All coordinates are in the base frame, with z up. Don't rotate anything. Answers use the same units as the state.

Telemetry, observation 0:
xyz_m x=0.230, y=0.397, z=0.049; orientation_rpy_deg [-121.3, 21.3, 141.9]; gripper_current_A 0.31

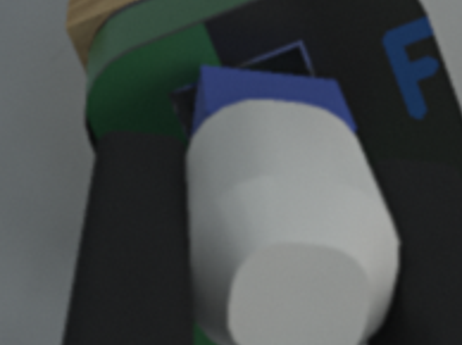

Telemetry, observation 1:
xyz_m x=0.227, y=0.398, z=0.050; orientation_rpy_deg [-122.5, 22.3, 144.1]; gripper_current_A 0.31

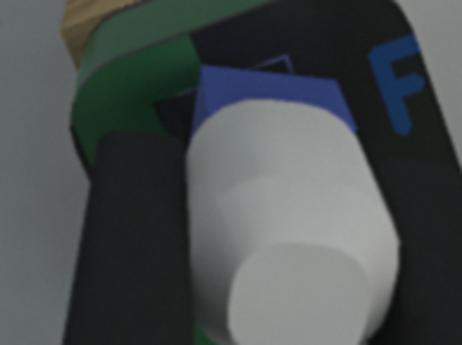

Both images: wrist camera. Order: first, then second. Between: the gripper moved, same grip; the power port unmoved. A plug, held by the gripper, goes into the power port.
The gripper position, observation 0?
x=0.230, y=0.397, z=0.049
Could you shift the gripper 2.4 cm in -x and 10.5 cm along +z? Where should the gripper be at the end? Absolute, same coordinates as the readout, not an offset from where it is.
x=0.203, y=0.398, z=0.155
